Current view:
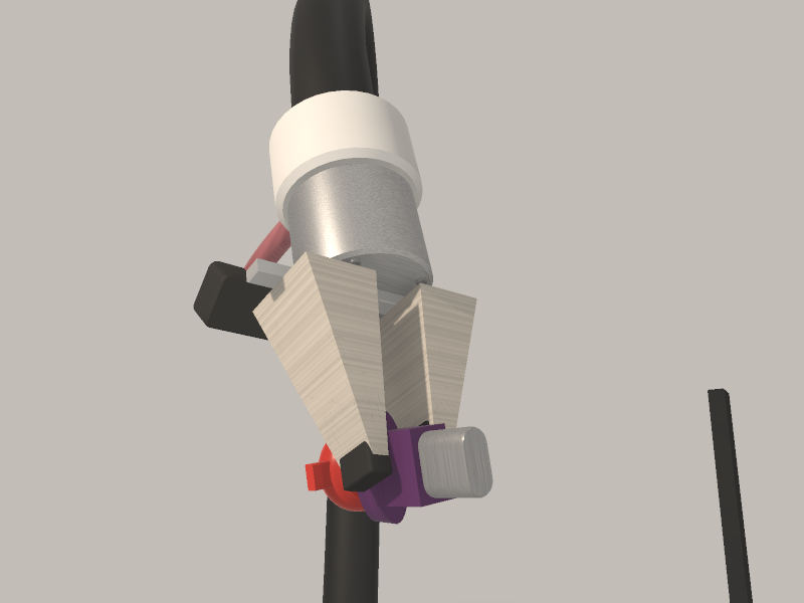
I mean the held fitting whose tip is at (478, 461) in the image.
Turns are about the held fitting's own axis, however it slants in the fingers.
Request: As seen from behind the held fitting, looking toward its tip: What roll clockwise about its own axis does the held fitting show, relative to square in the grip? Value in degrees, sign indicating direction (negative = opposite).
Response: 13
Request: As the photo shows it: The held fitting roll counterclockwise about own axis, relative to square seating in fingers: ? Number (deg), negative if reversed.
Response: 13
